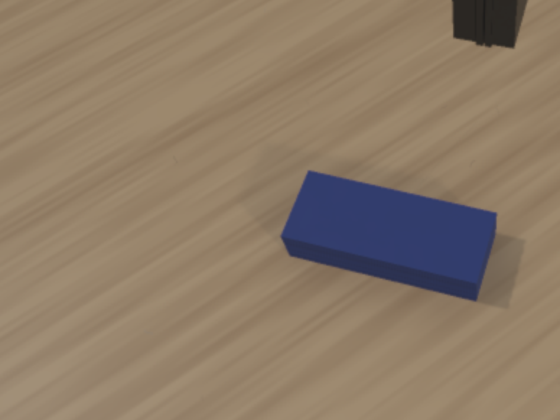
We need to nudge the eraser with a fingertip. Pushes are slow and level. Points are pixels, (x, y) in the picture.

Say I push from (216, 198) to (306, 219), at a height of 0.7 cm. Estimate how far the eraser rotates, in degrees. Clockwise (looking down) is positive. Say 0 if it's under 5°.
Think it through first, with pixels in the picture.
In the picture, it goes mostly right.
The center of mass is at (390, 234).
The push's line passes through the center of mass.
Pushing right, through the center of mass, slides it with almost no turn.
Answer: 0
